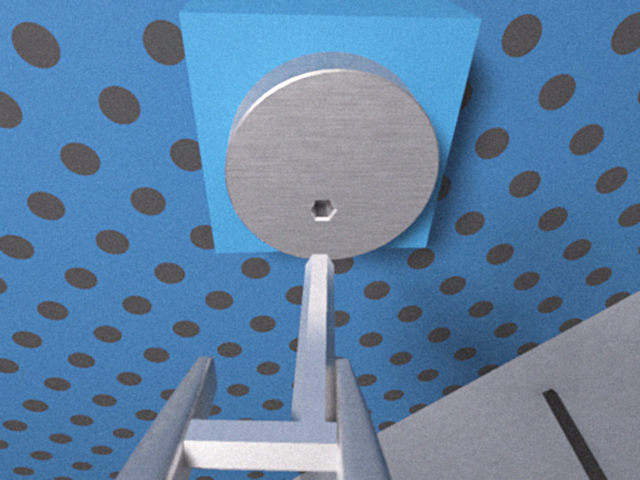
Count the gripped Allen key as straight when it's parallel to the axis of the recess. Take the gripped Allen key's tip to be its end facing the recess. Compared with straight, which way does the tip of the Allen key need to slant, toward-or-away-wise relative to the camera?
Toward the camera
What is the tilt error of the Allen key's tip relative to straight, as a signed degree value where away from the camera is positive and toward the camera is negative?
+11°
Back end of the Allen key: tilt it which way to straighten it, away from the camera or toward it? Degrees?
Away from the camera, 11°
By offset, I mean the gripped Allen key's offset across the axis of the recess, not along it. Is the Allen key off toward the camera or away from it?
toward
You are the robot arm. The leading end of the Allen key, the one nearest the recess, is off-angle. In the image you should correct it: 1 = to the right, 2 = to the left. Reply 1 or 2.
2
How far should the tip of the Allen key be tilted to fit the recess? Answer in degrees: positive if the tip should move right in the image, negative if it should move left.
-5°
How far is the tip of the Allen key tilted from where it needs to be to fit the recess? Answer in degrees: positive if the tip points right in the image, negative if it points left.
+5°
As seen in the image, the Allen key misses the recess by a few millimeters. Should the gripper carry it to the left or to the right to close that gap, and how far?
To the right, 4.3 mm
